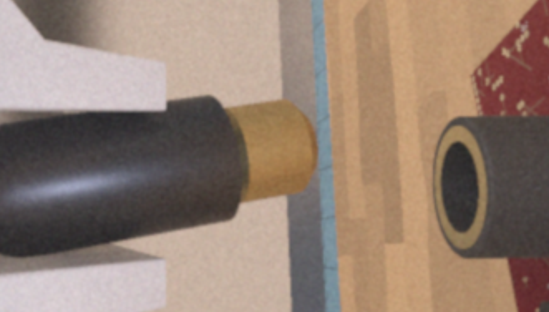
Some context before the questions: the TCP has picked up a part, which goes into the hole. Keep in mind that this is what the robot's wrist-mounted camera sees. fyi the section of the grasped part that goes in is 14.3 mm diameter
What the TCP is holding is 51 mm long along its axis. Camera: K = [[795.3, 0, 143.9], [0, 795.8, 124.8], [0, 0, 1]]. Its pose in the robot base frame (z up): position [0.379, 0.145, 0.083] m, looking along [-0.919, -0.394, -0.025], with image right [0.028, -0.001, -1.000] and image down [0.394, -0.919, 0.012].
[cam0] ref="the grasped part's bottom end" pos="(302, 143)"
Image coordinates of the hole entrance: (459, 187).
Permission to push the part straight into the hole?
No. Swing the part's rear end 8 degrees up in the image and 14 degrees away from the camera, pivoting on its tip. Shift the part 7 mm down in the image and 7 mm away from the camera. Then push it straight in.
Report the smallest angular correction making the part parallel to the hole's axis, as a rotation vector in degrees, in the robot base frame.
[-1, -16, 0]
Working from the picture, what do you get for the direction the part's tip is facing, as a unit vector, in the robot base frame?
[-0.27, 0.02, -0.96]
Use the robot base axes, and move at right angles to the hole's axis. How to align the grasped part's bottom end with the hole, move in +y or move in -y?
-y
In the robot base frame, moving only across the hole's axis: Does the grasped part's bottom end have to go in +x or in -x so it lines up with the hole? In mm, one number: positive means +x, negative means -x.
-3
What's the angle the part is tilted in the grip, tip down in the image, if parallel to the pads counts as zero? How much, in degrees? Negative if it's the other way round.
-8
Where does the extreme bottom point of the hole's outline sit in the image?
(460, 233)
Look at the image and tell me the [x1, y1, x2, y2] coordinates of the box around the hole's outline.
[440, 141, 479, 233]
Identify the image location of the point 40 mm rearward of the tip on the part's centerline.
(40, 186)
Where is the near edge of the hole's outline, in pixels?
(479, 188)
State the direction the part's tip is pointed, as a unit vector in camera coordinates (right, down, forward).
[0.95, -0.14, 0.26]
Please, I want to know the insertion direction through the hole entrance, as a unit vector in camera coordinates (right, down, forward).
[1.00, -0.01, 0.03]
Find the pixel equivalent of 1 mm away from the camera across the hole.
2.6
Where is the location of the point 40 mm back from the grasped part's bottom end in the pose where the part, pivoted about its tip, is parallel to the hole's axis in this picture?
(36, 147)
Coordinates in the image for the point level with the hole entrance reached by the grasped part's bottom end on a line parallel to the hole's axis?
(477, 141)
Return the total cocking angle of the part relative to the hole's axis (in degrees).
16 degrees
